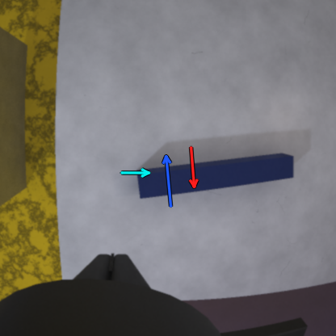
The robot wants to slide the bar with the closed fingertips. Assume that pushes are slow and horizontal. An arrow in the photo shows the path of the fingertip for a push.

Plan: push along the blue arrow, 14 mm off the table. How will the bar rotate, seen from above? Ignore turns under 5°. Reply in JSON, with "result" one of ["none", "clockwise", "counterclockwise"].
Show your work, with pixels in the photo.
The push goes from (170, 205) to (166, 156).
In the photo, it goes mostly up.
The center of mass is at (219, 173).
The push's line passes left of the center of mass.
Pushing up, left of the center of mass, turns it clockwise.
Answer: {"result": "clockwise"}
